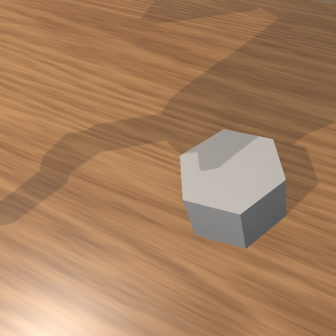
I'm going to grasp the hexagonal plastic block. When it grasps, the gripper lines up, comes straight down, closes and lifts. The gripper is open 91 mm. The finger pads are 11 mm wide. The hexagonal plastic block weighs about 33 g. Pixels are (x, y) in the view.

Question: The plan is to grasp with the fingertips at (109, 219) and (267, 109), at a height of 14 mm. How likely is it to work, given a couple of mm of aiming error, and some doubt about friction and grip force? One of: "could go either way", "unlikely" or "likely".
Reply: could go either way
